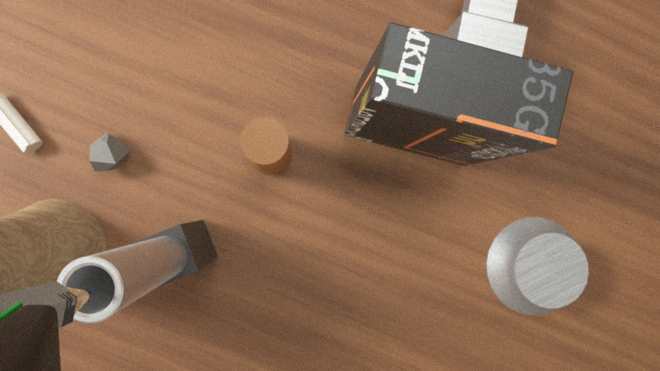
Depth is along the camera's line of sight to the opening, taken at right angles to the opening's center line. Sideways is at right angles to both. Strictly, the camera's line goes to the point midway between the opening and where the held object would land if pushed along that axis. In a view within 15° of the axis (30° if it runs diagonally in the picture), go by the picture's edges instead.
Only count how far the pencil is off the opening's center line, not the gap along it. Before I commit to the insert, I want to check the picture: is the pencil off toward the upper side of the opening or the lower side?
It's off toward the lower side in the picture.
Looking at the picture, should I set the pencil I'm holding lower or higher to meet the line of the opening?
higher
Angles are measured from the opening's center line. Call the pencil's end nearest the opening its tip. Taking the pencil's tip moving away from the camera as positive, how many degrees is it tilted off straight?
4.6°
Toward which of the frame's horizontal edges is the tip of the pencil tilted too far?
Toward the bottom edge
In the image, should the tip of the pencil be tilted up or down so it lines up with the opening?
up
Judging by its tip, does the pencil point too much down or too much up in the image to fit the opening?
down
